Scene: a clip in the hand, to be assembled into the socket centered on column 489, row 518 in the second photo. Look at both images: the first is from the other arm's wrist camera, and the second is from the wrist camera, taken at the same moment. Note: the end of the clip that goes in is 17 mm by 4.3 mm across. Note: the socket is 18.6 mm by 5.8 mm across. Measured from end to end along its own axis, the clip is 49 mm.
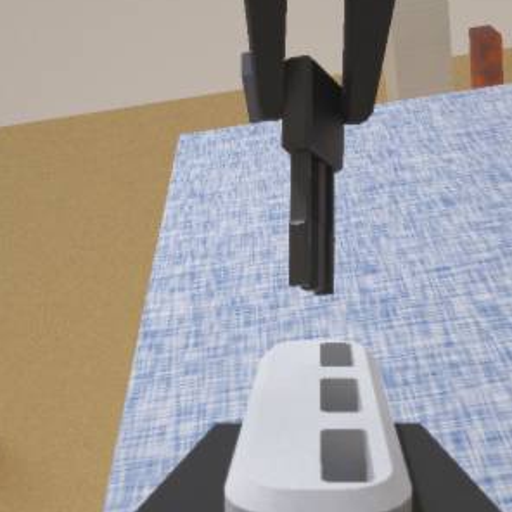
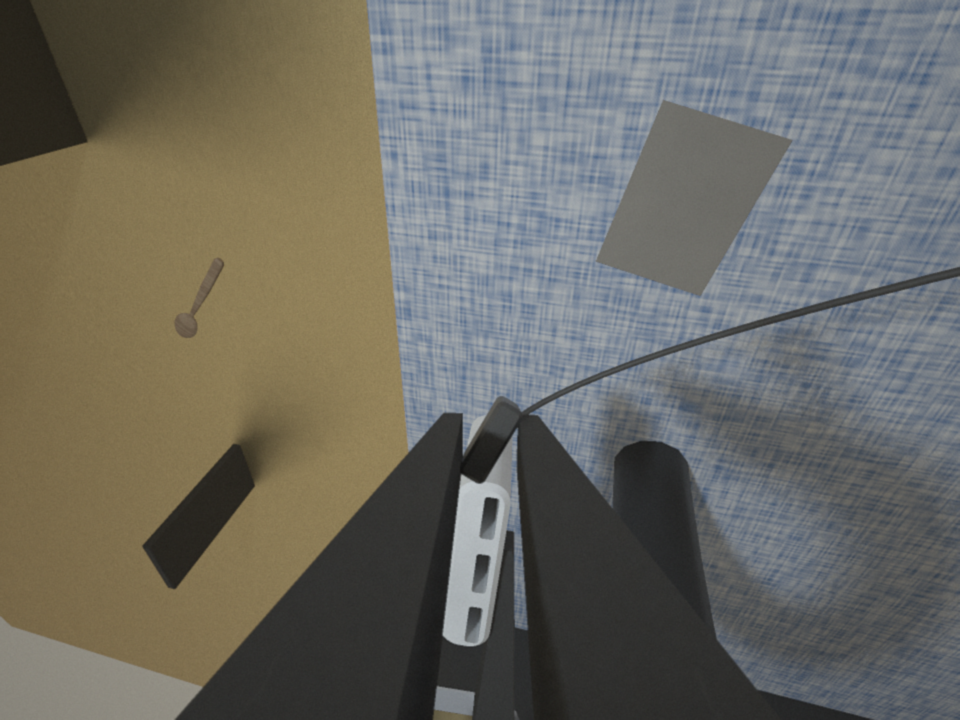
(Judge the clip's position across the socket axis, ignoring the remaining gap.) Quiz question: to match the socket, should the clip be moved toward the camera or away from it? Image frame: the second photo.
Away from it

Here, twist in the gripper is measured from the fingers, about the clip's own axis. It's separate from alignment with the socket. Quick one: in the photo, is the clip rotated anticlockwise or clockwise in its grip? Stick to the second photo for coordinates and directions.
It's rotated clockwise in its grip.

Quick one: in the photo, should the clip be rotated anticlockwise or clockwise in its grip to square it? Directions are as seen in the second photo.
It should be rotated anticlockwise in its grip.

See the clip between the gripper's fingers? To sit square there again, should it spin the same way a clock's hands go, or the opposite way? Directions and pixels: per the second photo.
It should spin the opposite way to a clock's hands, by 30°.

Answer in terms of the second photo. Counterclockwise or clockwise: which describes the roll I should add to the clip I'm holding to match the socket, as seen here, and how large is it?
Counterclockwise, 23°.

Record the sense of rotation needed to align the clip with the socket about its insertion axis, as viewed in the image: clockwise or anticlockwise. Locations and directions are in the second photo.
anticlockwise

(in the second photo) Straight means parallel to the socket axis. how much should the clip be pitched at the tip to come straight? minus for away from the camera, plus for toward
+17°

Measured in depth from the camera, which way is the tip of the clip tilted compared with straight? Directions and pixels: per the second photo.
Away from the camera

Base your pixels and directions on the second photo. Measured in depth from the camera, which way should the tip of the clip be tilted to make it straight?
Toward the camera
